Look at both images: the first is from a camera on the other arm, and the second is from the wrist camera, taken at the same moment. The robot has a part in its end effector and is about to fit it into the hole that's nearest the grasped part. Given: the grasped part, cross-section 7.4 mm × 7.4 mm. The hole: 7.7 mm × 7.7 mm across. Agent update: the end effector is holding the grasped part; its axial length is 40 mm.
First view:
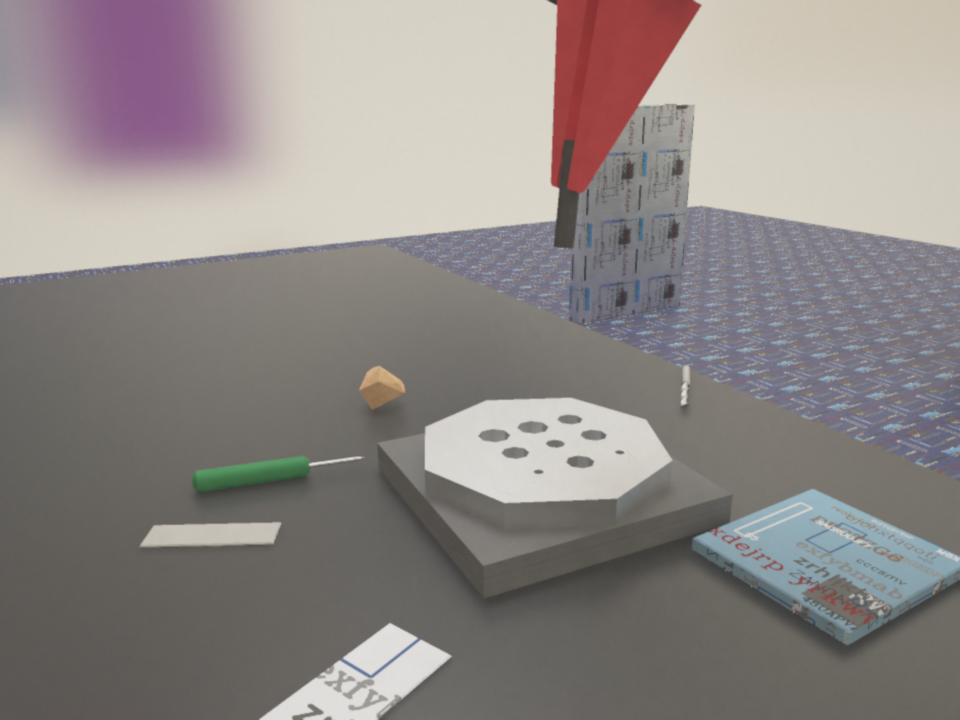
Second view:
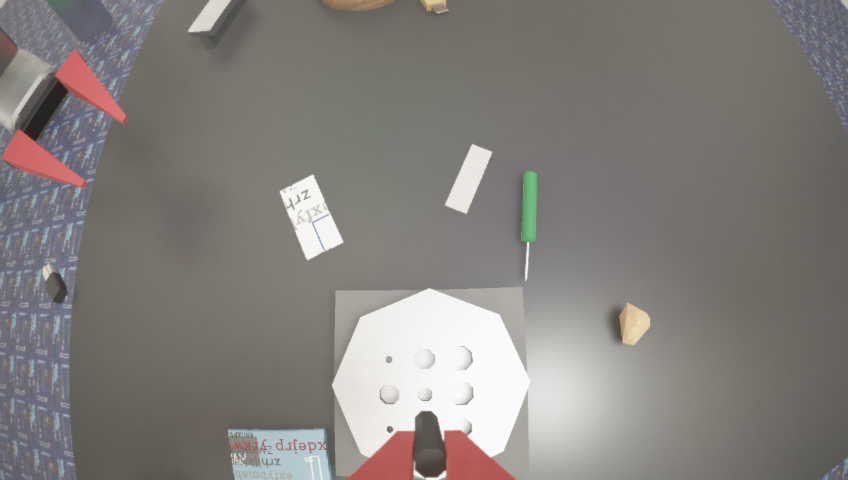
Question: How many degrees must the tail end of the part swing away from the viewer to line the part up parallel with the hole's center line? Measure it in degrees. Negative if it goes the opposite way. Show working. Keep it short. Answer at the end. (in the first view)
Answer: If it were straight, the part would be seen about 79° from end-on
It's seen about 84° from end-on
Its tail end leans 84 - 79 = 5° away from the viewer, so its leading end points toward the viewer
=> -5
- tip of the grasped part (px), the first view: (563, 247)
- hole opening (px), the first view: (555, 443)
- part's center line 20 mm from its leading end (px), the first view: (568, 194)
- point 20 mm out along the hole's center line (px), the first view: (556, 399)
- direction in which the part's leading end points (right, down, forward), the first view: [-0.07, 0.96, 0.26]
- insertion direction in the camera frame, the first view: [0.01, 0.95, 0.33]
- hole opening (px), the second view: (425, 394)
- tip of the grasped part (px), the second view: (426, 421)
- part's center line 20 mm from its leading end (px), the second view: (428, 438)
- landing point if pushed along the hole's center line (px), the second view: (426, 398)
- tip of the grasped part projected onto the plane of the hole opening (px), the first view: (558, 442)
